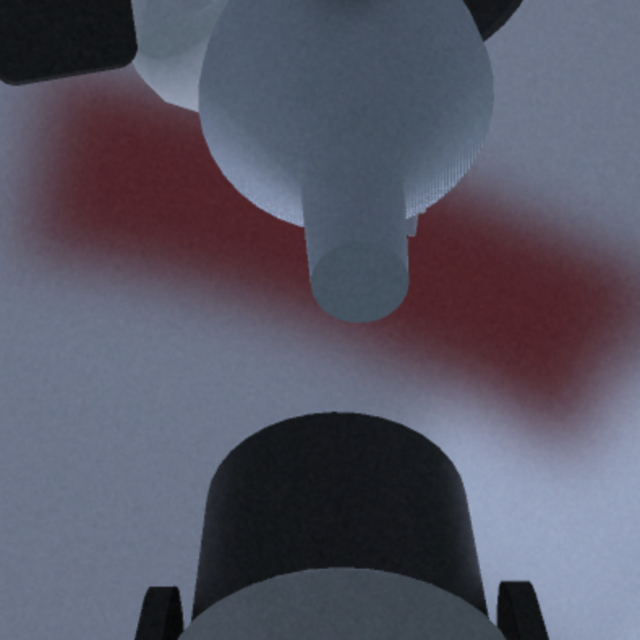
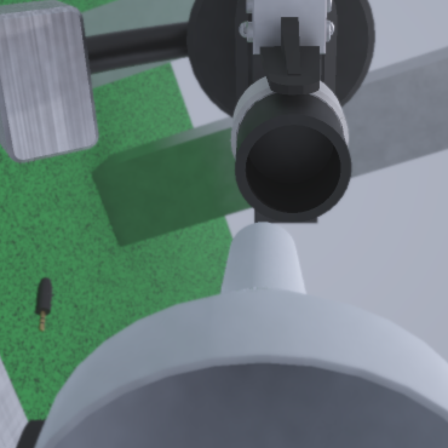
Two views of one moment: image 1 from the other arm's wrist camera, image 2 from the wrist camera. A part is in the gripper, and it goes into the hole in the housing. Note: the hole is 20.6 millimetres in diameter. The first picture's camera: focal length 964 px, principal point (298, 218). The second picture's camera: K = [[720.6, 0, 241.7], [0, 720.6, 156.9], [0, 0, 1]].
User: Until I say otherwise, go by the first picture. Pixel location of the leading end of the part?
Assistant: (359, 283)

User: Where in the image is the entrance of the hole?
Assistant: (336, 511)

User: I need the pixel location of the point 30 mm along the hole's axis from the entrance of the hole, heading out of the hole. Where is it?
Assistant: (331, 327)

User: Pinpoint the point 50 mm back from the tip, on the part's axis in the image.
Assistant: (346, 114)

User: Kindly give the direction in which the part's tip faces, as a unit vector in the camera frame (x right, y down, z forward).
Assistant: [-0.01, 0.50, -0.87]

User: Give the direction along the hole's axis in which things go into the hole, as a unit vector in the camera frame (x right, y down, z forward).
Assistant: [-0.01, 0.50, -0.87]

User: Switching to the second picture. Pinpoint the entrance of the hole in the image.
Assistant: (293, 170)

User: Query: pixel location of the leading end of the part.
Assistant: (262, 251)

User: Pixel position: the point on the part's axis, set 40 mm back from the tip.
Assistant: (263, 403)

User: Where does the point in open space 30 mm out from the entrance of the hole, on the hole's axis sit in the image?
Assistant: (300, 234)

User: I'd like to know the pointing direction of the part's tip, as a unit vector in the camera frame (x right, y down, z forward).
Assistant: [0.02, -0.36, 0.93]

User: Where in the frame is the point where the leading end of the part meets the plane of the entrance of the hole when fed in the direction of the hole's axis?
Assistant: (262, 185)

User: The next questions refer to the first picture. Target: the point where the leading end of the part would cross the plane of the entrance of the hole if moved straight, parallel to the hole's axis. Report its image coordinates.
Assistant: (373, 459)

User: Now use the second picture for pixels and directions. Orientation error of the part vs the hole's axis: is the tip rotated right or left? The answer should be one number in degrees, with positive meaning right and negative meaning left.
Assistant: 0

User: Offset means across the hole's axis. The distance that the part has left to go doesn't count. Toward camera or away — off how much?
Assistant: 3.2 mm away from the camera.

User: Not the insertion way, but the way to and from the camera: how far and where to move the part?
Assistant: 3.2 mm closer to the camera

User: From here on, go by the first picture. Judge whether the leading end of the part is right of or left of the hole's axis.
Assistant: Right

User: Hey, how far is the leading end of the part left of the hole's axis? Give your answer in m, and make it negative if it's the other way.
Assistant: -0.0038
